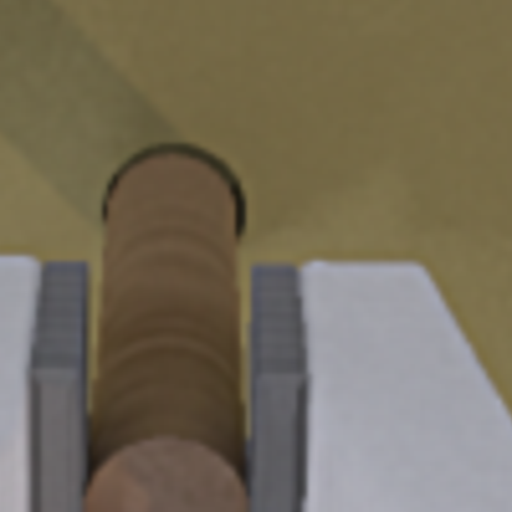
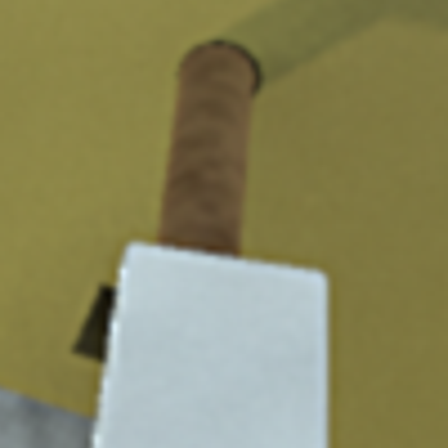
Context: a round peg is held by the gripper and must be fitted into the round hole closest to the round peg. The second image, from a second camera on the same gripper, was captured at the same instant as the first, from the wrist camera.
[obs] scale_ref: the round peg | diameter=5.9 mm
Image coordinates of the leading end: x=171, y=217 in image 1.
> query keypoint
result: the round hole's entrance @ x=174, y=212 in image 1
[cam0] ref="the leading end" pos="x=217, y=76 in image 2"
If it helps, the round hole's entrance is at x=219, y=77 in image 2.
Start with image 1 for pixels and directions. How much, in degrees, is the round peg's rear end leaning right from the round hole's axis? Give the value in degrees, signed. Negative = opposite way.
0
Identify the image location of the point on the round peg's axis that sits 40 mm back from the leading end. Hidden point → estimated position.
x=166, y=495
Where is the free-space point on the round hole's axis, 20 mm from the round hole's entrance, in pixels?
x=169, y=337
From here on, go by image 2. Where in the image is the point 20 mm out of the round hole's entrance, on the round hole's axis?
x=201, y=229
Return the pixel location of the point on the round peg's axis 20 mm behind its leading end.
x=200, y=230
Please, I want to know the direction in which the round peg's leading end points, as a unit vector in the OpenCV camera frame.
[0.00, -0.39, 0.92]
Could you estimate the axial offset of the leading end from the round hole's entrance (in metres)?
0.0002 m
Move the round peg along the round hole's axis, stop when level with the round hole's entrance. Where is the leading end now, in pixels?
x=217, y=75
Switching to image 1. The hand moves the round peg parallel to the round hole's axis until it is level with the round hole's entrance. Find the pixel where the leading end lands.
x=171, y=216
